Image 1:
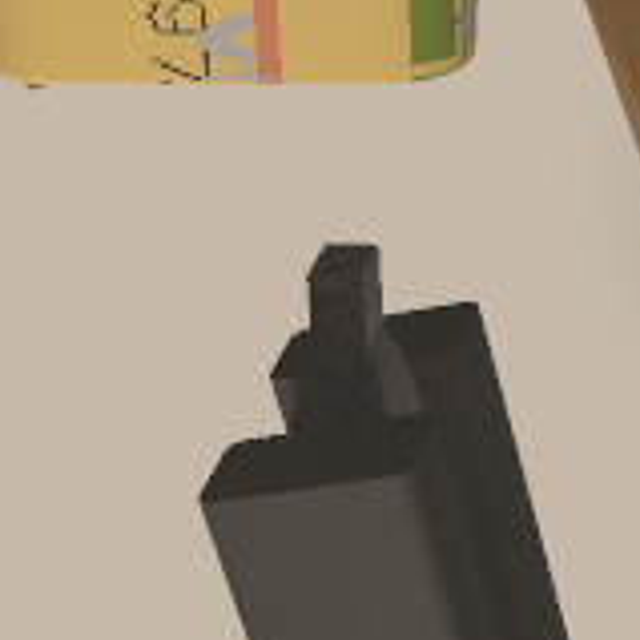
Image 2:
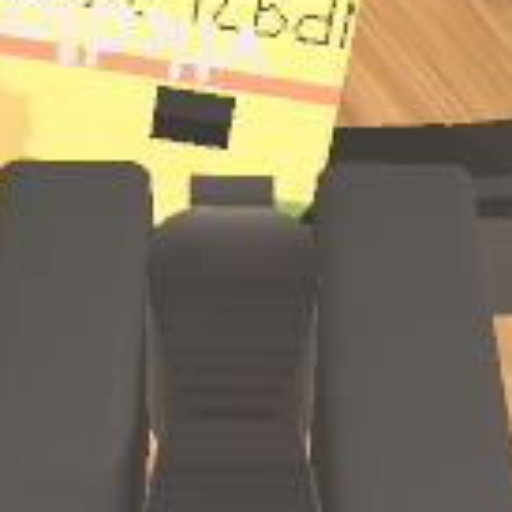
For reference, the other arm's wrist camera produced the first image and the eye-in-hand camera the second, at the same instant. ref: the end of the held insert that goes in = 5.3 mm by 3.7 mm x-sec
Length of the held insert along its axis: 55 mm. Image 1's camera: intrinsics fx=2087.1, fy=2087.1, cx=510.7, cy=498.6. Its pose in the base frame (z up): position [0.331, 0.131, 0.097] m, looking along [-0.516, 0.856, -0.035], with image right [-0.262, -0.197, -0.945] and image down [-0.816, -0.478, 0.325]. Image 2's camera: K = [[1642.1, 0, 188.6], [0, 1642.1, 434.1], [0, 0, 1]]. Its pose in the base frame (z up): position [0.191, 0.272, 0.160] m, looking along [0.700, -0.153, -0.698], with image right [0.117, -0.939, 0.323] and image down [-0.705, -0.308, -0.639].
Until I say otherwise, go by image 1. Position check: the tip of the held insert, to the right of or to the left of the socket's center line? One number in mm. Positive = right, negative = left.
-0.1

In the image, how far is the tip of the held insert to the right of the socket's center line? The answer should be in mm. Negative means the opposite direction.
-0.1

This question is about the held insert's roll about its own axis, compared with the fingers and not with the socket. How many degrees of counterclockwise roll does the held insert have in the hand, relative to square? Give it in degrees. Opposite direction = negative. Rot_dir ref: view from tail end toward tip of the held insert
0.0

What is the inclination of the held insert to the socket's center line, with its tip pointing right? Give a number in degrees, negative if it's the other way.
-1.3

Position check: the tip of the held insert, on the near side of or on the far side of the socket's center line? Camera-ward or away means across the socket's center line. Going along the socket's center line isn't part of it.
near side

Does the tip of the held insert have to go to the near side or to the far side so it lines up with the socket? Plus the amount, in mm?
2.9 mm to the far side

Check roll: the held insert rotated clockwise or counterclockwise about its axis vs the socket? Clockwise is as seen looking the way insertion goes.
counterclockwise
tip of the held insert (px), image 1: (343, 258)
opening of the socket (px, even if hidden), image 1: (336, 36)
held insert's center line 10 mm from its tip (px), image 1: (352, 395)
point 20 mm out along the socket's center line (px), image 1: (348, 324)
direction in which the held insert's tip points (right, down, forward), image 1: [-0.02, -0.88, -0.48]
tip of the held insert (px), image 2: (231, 200)
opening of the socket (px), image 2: (192, 117)
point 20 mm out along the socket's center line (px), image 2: (184, 229)
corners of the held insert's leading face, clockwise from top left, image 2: (189, 173), (273, 173), (272, 226), (189, 225)
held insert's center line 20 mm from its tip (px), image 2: (231, 351)
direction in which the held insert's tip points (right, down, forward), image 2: [0.02, -0.53, 0.85]
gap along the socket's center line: 13.9 mm
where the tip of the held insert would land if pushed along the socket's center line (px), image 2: (232, 125)
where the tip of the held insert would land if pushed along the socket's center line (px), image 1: (334, 50)
